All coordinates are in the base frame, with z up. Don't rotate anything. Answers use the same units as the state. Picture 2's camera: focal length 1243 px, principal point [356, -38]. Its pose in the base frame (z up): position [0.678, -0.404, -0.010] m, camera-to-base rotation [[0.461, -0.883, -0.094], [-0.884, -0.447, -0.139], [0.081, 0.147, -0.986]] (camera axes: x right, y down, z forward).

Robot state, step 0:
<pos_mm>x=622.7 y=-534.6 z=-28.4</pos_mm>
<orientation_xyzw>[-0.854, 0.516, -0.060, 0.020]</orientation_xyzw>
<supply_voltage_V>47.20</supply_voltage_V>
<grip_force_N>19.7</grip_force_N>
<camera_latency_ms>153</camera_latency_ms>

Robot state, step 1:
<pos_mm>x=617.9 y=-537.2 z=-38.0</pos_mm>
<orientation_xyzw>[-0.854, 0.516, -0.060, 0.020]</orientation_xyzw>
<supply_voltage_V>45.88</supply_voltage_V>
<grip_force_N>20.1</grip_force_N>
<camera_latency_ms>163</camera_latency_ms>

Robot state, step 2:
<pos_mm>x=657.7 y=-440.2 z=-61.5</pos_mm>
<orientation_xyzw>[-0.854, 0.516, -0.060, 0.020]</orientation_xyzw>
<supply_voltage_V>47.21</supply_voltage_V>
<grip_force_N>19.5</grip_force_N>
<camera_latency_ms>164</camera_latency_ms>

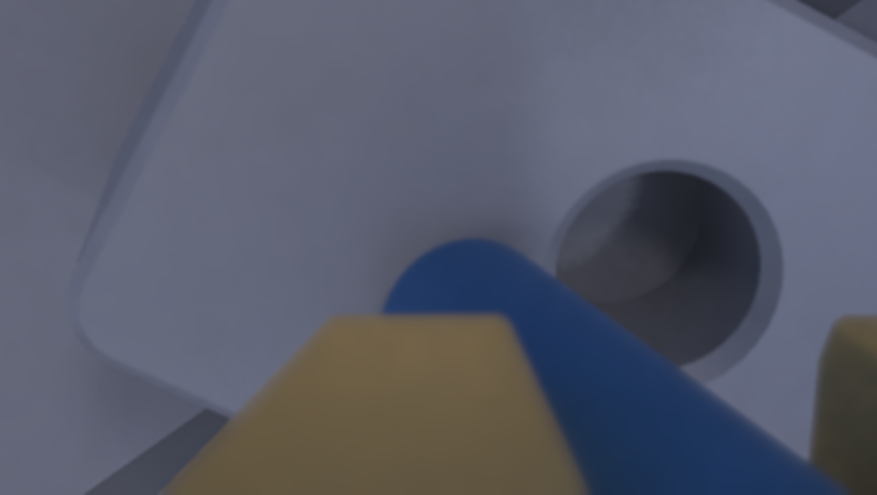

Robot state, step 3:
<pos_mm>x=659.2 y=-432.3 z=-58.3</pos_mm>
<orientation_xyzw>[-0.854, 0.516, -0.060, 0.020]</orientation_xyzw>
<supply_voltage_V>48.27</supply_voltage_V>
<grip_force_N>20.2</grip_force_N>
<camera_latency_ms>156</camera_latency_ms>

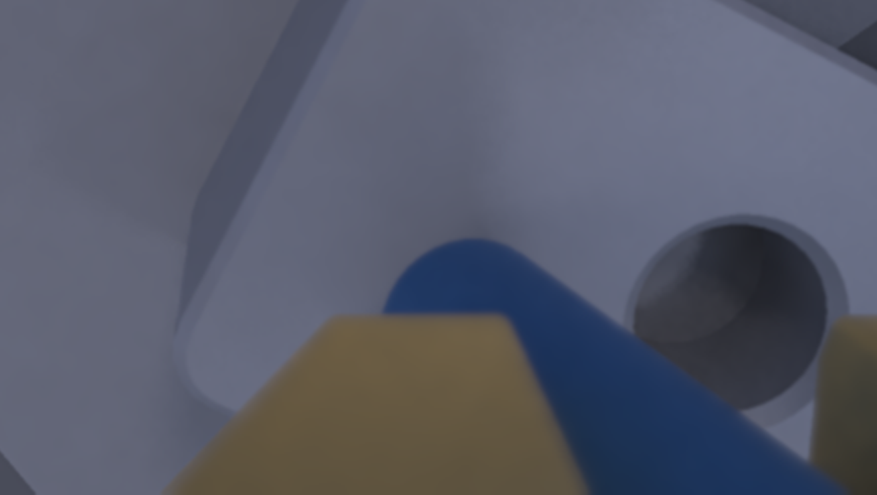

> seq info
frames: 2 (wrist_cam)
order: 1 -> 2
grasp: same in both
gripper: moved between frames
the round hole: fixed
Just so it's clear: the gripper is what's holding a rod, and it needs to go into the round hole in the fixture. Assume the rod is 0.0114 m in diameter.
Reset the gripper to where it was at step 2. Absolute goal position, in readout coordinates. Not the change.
x=657.7 y=-440.2 z=-61.5

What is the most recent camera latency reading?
156 ms

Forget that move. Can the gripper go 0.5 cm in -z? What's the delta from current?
x=0.0 y=0.0 z=-5.0
